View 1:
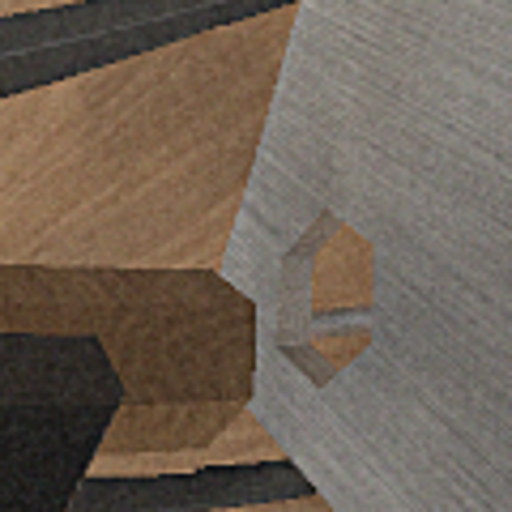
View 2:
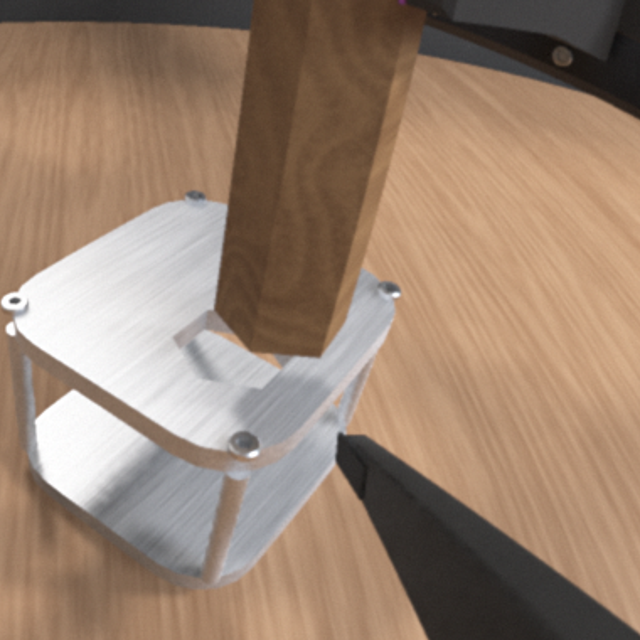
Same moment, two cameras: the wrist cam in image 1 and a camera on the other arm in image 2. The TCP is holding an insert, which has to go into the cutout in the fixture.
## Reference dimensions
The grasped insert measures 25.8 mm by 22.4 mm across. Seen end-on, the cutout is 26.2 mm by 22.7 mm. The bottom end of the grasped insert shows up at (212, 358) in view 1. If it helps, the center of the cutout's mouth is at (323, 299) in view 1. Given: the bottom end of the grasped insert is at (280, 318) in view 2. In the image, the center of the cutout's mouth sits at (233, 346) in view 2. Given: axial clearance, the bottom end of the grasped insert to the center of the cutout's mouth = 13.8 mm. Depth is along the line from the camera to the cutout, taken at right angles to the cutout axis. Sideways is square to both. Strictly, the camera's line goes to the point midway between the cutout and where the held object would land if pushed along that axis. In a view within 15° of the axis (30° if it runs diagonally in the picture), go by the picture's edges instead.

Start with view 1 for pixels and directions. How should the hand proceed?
Twist the insert 6 degrees clockwise, as seen from its rear end. Shift the insert 7.4 mm toward the top of the picture and 5.8 mm to the near side. Then slide it straight in.
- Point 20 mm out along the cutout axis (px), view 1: (198, 305)
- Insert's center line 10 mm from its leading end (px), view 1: (147, 360)
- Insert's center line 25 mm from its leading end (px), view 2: (304, 204)
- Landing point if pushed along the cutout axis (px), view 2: (267, 370)
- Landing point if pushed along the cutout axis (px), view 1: (297, 352)
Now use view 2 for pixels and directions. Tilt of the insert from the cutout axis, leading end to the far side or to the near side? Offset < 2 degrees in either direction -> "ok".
ok
